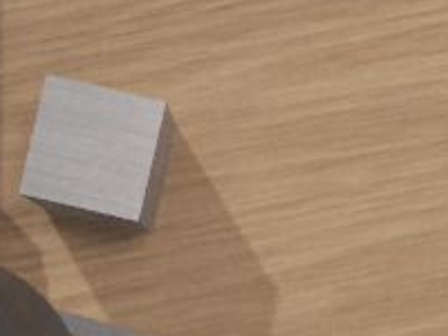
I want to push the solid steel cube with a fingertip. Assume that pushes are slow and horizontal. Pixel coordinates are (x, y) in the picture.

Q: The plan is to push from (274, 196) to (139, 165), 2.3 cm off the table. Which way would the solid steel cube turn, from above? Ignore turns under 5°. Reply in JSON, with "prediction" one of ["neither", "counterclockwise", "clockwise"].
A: {"prediction": "neither"}
